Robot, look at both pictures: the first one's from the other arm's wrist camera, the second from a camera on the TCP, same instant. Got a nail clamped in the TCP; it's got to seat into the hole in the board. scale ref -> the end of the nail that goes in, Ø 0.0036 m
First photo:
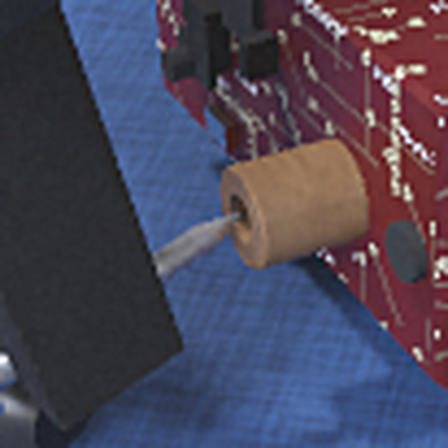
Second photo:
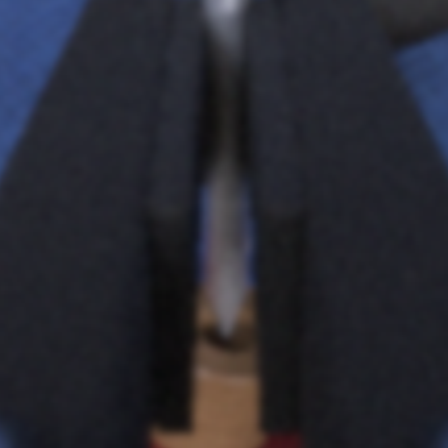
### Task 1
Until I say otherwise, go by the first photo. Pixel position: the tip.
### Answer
(240, 214)
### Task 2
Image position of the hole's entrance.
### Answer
(241, 219)
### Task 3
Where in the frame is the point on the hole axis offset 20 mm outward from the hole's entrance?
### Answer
(79, 266)
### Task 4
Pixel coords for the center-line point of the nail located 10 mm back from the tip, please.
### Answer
(170, 260)
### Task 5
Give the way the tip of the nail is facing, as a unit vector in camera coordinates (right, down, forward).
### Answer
[0.78, -0.54, 0.30]
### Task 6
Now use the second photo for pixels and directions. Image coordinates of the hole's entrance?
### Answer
(230, 328)
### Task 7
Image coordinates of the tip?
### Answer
(226, 333)
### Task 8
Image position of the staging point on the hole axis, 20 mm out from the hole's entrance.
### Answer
(274, 169)
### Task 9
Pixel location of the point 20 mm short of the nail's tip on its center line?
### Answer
(226, 141)
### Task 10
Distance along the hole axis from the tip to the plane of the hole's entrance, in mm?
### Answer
0.2 mm
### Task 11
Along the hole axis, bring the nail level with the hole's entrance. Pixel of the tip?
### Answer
(226, 335)
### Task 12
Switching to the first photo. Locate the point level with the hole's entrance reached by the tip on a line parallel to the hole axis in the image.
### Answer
(241, 214)
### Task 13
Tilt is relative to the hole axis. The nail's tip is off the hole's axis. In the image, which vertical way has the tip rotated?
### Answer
Up
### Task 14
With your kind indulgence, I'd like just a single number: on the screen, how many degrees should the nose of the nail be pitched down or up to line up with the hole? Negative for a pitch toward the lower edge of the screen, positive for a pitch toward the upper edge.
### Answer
-16°
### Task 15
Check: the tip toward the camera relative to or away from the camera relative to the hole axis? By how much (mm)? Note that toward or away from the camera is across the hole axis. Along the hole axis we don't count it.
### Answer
0.8 mm toward
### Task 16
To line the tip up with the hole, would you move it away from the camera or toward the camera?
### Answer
Away
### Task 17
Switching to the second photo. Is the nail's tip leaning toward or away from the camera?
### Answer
It's leaning toward the camera.
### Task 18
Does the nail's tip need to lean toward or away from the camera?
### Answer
It needs to lean away from the camera.
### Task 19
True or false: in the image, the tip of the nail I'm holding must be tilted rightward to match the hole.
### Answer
False
